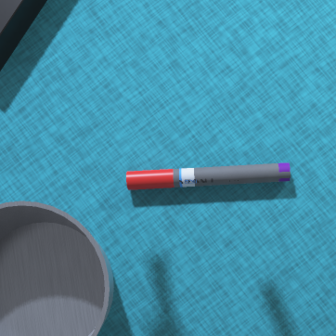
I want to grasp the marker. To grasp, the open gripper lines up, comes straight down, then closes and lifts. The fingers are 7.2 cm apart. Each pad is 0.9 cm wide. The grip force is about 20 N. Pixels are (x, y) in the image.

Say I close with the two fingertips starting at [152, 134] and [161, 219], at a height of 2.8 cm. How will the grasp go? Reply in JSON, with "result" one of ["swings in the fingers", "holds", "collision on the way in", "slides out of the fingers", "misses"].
{"result": "misses"}
